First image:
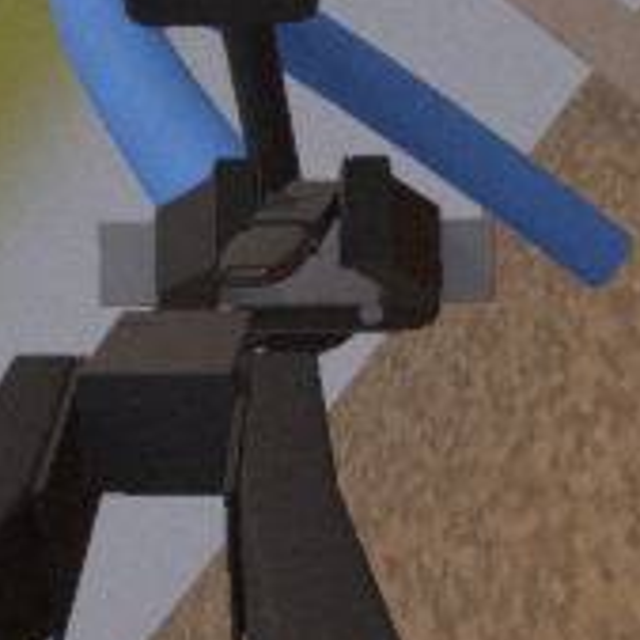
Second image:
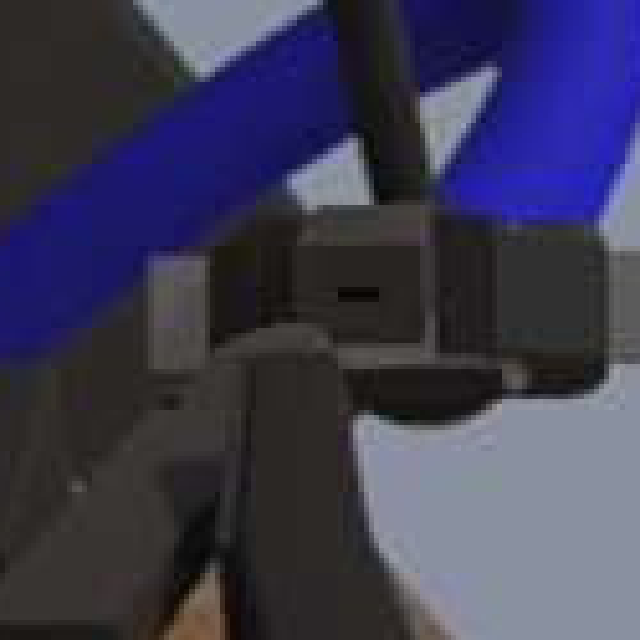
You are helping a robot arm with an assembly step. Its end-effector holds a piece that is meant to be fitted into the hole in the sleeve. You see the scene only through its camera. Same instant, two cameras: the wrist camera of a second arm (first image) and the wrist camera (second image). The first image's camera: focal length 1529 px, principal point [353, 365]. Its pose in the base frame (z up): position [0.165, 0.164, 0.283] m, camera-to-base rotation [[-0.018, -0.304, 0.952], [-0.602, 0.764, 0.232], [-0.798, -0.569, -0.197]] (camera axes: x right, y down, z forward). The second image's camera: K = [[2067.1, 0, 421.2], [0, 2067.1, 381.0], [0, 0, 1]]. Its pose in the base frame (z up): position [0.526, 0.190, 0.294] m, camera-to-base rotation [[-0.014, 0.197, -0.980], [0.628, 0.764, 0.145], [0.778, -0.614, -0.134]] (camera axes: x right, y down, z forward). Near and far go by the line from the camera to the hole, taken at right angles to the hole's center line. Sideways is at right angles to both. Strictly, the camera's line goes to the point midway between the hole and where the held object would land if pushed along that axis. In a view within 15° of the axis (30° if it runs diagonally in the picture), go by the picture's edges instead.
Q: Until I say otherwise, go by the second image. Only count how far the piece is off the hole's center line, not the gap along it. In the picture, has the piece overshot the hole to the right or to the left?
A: It has overshot to the left.
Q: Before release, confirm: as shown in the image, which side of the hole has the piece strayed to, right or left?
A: Left
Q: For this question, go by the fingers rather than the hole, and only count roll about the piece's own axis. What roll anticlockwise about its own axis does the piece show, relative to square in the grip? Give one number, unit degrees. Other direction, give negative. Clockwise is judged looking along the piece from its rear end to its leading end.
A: 0.1
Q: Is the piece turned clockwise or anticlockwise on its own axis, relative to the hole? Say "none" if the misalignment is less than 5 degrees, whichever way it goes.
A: none
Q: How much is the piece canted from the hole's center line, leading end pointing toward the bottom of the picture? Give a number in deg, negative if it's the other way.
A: -0.9
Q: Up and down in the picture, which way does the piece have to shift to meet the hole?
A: Down
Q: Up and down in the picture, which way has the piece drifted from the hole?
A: Up
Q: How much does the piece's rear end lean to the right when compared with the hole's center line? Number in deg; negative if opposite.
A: -4.4
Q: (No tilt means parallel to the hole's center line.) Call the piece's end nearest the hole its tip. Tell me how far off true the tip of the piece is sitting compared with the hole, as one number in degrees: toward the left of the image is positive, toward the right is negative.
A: -4.4°
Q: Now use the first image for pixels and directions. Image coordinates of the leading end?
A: [243, 282]
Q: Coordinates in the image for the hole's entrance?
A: [189, 363]
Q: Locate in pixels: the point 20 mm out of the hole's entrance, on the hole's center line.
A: [210, 318]
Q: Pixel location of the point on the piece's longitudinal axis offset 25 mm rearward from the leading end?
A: [273, 246]
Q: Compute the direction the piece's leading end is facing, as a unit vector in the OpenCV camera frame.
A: [-0.09, 0.25, -0.96]
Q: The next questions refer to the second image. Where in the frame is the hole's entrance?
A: [358, 294]
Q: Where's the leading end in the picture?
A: [298, 329]
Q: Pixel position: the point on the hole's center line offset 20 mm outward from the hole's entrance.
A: [342, 337]
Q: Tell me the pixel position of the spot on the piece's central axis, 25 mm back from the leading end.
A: [241, 403]
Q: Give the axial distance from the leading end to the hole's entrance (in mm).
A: 28.0
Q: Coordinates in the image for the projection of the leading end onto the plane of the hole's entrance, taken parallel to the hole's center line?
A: [327, 270]
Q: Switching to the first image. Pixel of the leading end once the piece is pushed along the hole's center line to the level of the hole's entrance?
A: [219, 338]
